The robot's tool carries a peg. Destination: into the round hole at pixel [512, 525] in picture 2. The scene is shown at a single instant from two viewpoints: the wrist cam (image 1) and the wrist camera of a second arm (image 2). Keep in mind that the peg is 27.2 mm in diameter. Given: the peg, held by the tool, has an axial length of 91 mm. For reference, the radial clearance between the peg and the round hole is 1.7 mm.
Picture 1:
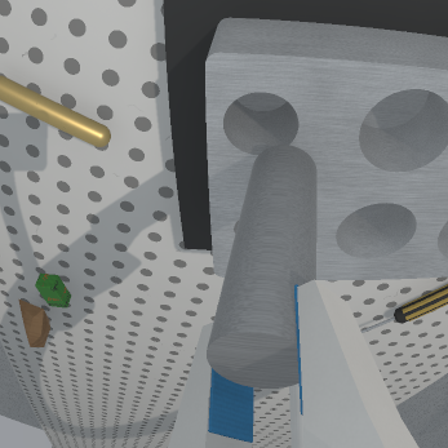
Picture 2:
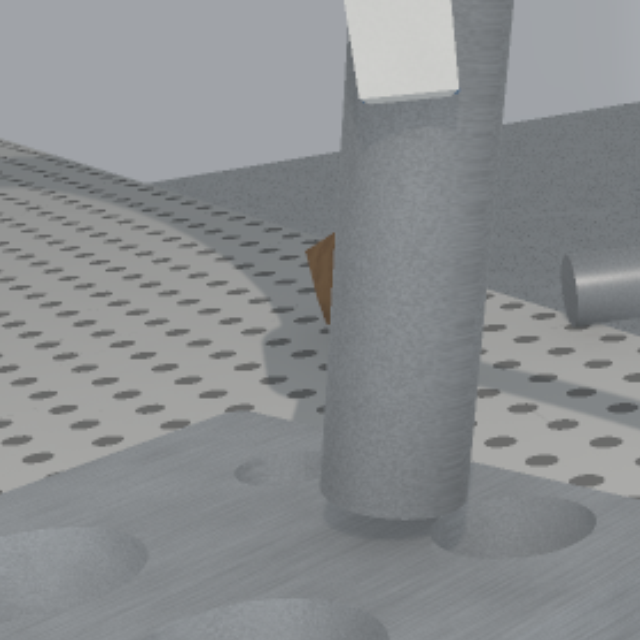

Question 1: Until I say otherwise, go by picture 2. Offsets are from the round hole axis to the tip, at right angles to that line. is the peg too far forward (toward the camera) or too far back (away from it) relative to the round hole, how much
too far back, 6 mm
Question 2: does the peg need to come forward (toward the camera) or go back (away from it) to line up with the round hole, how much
forward, 6 mm
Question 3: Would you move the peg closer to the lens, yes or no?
Yes
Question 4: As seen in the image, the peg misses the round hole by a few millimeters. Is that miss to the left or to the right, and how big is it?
To the left, 21 mm
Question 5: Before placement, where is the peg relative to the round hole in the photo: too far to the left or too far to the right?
It's too far to the left.
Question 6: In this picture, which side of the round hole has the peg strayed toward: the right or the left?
It has strayed toward the left.
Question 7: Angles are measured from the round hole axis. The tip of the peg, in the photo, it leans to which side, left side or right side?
left
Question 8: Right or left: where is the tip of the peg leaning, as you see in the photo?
left
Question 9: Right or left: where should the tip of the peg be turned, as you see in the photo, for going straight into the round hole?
right
